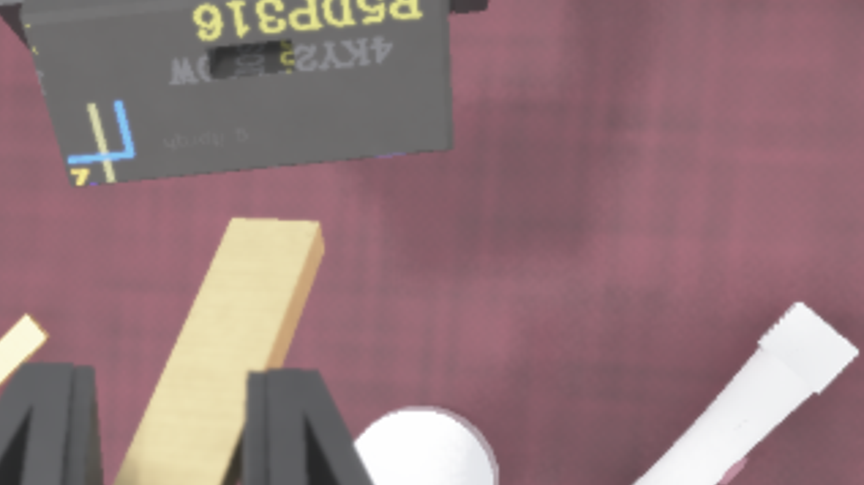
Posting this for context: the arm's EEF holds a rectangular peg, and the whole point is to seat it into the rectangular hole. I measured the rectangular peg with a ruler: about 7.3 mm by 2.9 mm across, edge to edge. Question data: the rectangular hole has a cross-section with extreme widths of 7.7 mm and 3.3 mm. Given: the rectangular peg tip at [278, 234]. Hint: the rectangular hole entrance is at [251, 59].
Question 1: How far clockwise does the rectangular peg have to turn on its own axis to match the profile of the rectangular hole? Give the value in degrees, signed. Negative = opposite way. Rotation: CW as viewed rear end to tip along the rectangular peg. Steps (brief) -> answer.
Across its tip, its midline runs from [235, 232] to [322, 236]
Matched to the rectangular hole, that would run from [235, 230] to [322, 237]
So it's rolled about 2° counterclockwise
Answer: 2

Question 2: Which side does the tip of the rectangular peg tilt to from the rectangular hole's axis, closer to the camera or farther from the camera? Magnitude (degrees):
3° closer

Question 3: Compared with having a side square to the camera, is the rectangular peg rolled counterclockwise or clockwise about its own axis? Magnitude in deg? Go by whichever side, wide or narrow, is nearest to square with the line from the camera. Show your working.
Across its tip, its midline runs from [235, 232] to [322, 236]
Square to the camera, that would run from [236, 216] to [320, 251]
So it's rolled about 26° counterclockwise
Answer: 26° counterclockwise

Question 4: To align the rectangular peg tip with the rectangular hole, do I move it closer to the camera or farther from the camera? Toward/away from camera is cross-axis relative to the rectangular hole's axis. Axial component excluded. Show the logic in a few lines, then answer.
Tip at [278, 234], rectangular hole at [251, 59]
Gap along the axis ≈ 21.5 mm
Pushed straight in, it lands at [281, 83]
Its miss has a component of 22.9 px farther from the camera
Scale that way ≈ 9.72 px/mm
Offset = 22.9 / 9.72 = 2.4 mm
Answer: Closer

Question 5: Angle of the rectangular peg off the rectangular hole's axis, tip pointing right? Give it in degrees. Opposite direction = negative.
14

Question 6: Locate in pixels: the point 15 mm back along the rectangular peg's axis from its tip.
[225, 365]

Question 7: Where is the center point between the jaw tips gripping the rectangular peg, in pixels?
[171, 432]

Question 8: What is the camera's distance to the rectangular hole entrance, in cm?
12.7 cm

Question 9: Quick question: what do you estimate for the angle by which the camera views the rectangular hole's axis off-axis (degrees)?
32
